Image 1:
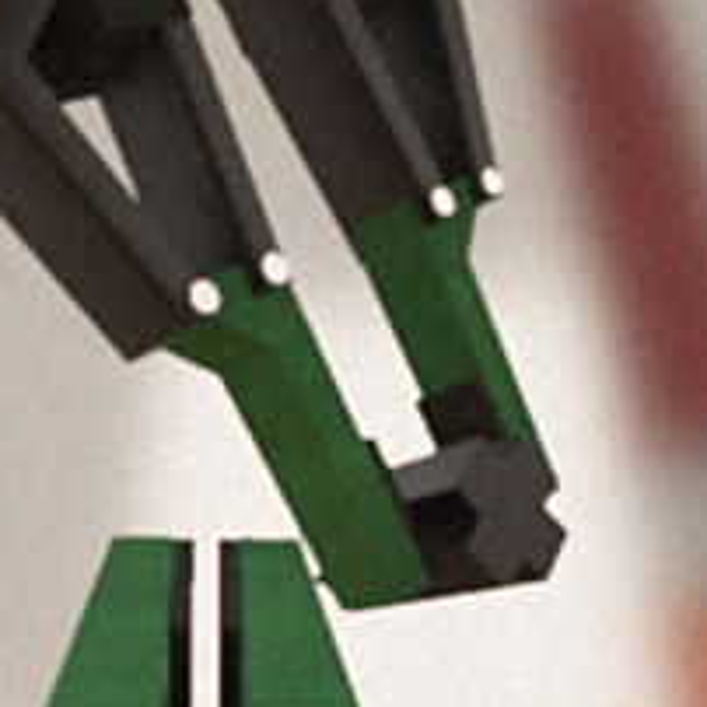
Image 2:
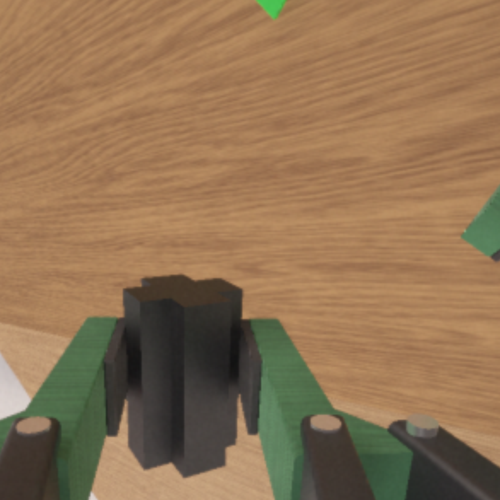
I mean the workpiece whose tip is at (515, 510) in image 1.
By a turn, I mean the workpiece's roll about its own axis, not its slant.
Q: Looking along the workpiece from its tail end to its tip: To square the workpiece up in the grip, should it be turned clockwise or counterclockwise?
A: counterclockwise
